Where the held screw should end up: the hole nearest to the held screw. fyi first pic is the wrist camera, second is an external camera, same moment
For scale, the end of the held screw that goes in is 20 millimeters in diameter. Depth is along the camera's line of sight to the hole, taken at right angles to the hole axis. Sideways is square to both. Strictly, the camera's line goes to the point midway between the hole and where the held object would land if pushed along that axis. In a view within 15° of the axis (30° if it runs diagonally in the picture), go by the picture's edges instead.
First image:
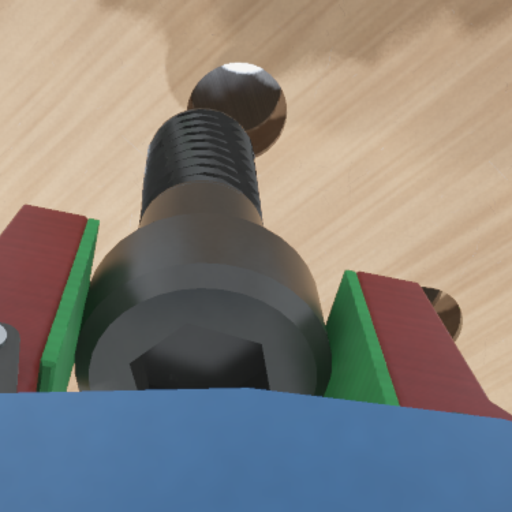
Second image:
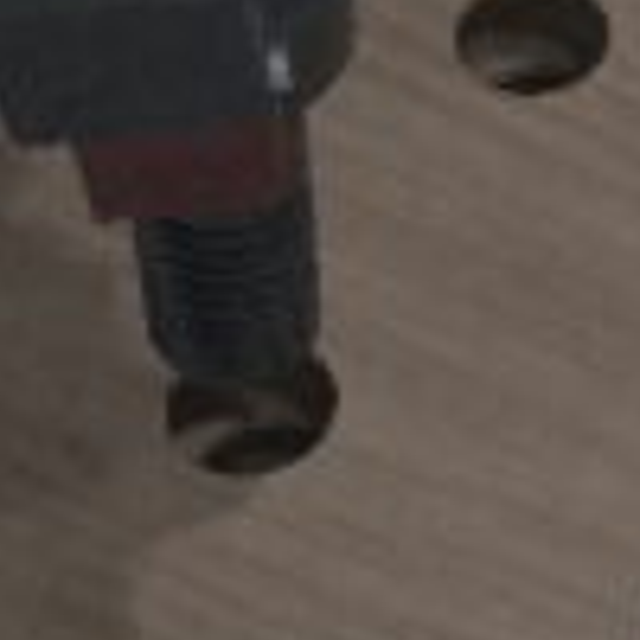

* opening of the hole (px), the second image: x=250, y=404
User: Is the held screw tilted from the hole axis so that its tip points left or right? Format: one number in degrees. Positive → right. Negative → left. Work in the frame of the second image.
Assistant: -5
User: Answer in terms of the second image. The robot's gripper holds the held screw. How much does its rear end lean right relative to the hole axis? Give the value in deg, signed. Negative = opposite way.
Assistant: 5
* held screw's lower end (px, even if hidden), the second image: x=235, y=324
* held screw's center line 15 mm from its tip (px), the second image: x=226, y=243
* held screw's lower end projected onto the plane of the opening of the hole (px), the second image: x=267, y=447
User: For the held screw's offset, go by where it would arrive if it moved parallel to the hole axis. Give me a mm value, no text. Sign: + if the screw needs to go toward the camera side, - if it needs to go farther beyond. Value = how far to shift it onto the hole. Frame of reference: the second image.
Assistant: -6.9
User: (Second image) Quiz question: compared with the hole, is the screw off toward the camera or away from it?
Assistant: Toward it
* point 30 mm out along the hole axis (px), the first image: x=238, y=161
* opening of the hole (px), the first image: x=236, y=114
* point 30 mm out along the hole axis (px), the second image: x=214, y=266
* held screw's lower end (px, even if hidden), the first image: x=200, y=157
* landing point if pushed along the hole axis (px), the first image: x=203, y=115
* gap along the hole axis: 27.3 mm
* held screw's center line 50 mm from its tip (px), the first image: x=201, y=312
